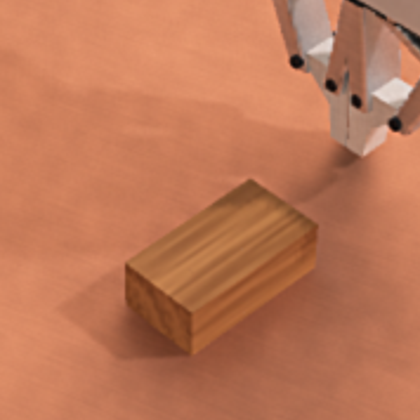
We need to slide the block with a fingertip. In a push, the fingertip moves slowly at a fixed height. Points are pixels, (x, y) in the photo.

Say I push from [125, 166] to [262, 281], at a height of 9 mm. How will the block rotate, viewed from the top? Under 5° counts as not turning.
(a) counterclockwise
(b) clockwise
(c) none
b
